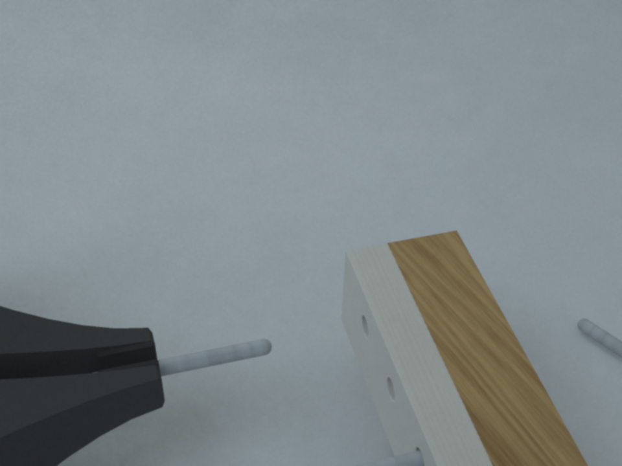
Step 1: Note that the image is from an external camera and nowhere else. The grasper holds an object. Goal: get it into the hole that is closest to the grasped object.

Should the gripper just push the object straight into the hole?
Yes. It's lined up and straight, so slide it straight in.
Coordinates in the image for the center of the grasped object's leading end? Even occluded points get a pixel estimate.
(271, 345)
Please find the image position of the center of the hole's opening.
(364, 326)
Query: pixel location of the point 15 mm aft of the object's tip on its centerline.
(214, 357)
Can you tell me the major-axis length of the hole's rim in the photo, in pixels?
22
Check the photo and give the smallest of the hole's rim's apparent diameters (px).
5
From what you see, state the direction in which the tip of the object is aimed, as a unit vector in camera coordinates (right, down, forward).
[0.96, -0.17, 0.21]
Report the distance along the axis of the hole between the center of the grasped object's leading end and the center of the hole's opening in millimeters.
25 mm
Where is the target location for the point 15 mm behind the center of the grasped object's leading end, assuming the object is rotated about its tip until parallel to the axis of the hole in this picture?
(214, 357)
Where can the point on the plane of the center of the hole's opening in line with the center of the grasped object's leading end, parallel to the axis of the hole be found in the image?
(365, 326)
